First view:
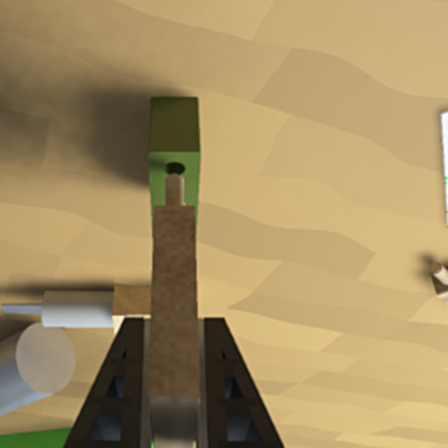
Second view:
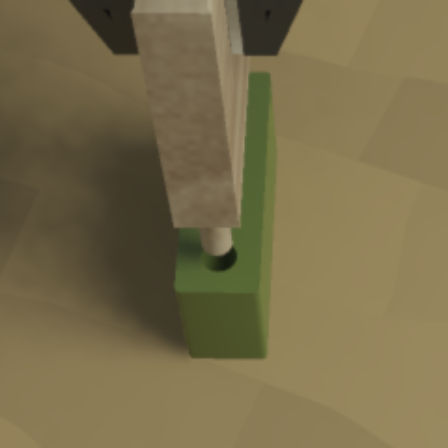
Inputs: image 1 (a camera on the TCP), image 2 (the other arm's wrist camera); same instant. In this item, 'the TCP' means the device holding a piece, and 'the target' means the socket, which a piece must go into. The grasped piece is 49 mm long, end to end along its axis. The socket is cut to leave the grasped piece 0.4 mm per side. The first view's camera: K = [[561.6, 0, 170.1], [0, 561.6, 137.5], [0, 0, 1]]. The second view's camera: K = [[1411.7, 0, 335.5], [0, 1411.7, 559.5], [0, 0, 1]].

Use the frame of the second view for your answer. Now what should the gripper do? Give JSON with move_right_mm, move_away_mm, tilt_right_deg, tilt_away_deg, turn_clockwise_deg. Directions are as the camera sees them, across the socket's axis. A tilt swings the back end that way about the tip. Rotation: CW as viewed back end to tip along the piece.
{"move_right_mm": 0.0, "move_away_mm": 0.0, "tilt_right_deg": 0, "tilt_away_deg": 0, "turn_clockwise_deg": 0}
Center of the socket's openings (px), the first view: (174, 203)
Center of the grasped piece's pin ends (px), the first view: (174, 212)
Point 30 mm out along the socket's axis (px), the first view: (174, 320)
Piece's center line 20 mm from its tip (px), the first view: (174, 288)
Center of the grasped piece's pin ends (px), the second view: (222, 165)
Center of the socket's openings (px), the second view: (224, 177)
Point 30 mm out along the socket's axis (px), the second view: (202, 23)
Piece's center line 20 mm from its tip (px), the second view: (208, 65)
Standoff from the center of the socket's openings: 2.7 mm
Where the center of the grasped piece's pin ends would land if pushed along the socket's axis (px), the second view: (224, 177)
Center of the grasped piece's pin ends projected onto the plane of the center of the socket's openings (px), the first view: (174, 203)
